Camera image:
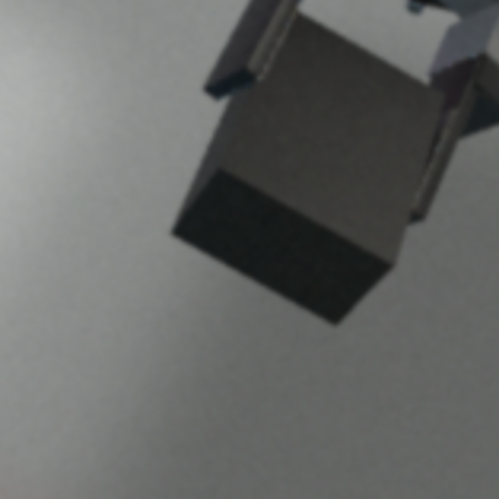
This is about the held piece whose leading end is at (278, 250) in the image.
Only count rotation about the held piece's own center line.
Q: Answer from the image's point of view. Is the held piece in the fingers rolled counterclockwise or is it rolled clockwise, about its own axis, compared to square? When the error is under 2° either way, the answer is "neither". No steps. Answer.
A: counterclockwise
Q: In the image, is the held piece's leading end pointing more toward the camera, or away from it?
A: toward
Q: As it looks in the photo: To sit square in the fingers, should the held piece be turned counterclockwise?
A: no
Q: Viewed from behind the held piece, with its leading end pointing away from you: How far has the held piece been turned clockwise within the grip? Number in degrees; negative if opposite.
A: +16
